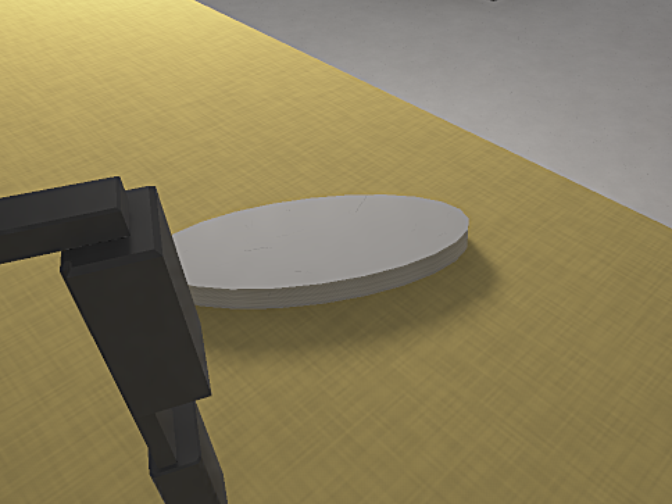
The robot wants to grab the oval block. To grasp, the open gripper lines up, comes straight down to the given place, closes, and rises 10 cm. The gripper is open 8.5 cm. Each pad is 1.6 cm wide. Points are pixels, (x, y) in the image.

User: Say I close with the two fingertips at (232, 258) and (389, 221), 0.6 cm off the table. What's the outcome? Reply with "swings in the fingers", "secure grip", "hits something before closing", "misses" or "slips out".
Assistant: hits something before closing
